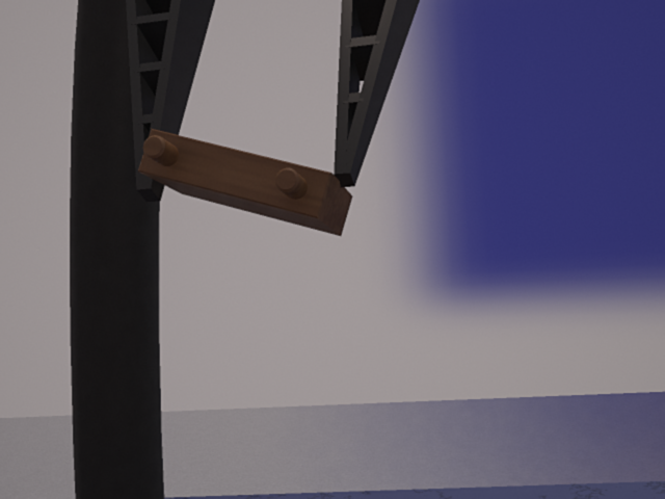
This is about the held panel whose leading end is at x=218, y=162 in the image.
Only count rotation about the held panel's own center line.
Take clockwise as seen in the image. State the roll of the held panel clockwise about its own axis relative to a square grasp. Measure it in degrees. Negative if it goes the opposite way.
17.8

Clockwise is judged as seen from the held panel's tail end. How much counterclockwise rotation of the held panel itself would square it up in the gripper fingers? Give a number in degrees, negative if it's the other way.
-17.8

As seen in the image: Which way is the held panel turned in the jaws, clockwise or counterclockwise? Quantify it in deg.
clockwise, 17.8°

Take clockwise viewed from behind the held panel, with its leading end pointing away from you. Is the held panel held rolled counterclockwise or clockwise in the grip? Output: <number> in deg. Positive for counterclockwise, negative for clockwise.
17.8
